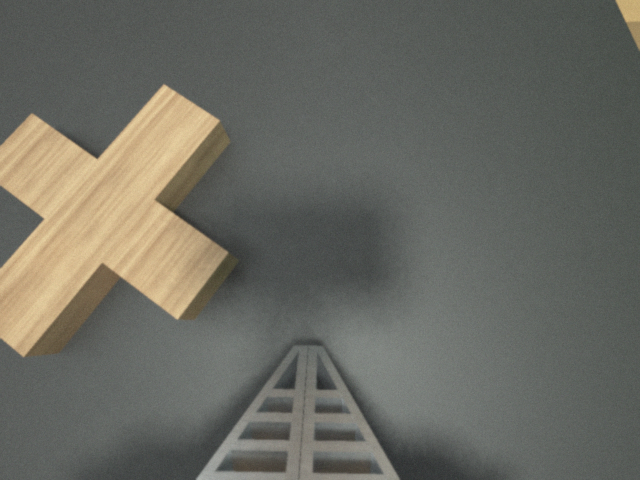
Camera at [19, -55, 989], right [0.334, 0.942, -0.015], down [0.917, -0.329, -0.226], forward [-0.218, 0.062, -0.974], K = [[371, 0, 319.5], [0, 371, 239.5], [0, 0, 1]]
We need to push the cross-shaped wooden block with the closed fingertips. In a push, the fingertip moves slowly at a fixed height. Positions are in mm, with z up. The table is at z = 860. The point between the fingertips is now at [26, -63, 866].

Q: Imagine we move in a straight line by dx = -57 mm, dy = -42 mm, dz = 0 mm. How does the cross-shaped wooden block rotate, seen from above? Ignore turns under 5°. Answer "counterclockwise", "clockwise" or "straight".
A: straight

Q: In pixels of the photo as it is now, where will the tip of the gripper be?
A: [140, 236]

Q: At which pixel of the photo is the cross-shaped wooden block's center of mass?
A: [112, 215]
